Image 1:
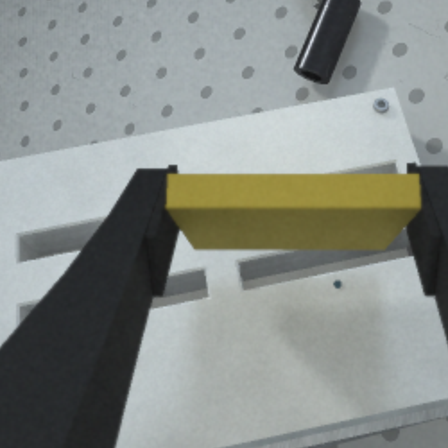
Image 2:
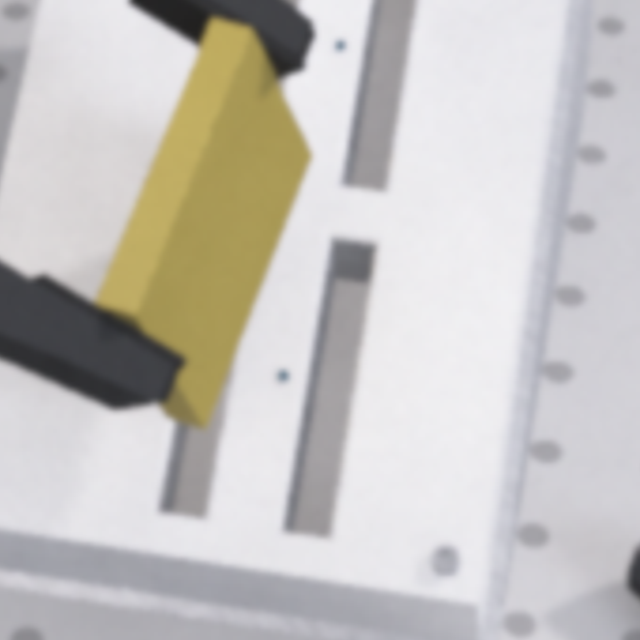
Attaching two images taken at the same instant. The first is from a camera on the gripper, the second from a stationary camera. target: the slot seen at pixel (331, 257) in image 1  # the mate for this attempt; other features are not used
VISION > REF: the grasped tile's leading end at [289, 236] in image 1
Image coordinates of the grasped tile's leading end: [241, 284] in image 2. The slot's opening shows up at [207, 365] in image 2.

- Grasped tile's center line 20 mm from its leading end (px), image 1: [290, 218]
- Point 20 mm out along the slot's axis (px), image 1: [334, 229]
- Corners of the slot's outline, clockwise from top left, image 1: [237, 261], [415, 225], [424, 252], [242, 289]
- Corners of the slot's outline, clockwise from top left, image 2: [211, 218], [257, 225], [204, 518], [156, 510]
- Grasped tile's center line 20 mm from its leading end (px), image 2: [211, 231]
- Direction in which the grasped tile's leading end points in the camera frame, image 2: [0.24, 0.59, 0.77]
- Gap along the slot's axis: 10 mm
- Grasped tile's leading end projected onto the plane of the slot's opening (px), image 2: [246, 308]
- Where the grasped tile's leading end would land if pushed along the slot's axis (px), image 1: [289, 249]
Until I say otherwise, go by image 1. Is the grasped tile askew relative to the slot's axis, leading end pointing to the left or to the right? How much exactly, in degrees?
2 deg left
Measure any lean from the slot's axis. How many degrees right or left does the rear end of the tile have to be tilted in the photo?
2° left.
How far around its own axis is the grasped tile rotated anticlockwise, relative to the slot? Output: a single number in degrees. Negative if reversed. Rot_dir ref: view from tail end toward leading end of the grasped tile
-11
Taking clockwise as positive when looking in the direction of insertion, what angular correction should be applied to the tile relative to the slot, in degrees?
-11°
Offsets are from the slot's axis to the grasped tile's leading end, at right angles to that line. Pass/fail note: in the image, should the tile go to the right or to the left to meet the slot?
To the right
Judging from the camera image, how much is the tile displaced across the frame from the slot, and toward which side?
11 mm toward the left
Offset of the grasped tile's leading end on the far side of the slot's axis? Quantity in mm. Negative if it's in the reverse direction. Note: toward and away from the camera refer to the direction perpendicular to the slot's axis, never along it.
2
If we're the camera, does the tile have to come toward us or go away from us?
toward us
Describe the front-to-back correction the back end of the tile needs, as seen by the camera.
Leaning away from the camera
